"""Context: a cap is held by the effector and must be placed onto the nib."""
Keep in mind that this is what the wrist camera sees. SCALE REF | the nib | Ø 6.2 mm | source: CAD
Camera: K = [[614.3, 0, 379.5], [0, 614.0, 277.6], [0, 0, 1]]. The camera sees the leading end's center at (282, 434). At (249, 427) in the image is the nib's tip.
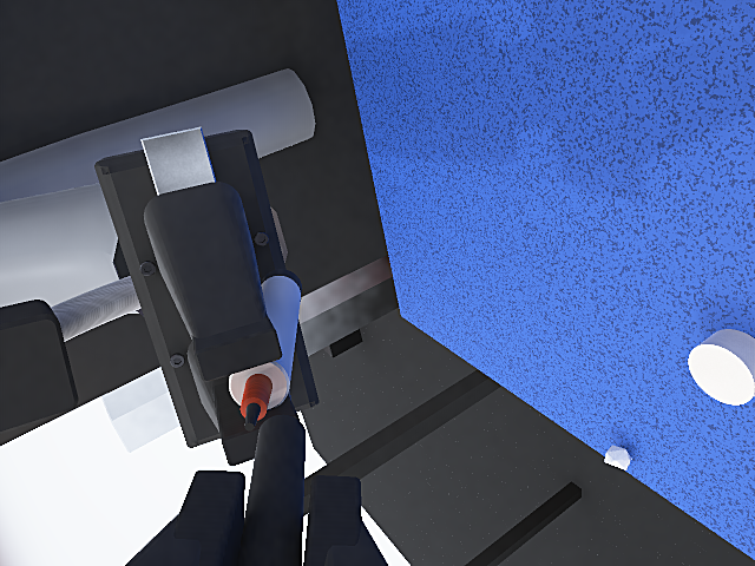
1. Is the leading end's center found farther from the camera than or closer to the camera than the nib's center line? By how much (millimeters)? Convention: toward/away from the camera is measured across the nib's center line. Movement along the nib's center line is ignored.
closer, 1.4 mm
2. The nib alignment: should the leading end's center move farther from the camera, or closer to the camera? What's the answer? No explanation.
farther
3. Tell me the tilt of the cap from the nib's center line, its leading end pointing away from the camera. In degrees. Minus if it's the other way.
-2
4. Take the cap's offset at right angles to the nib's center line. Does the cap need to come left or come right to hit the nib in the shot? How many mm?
Left, 6.7 mm
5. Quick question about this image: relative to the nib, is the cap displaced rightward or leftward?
It's displaced rightward.
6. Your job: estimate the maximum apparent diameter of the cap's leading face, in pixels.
48 px
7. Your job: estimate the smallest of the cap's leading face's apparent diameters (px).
40 px
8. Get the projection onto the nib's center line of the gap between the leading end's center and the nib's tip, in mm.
3.4 mm
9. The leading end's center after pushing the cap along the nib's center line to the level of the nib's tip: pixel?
(283, 425)
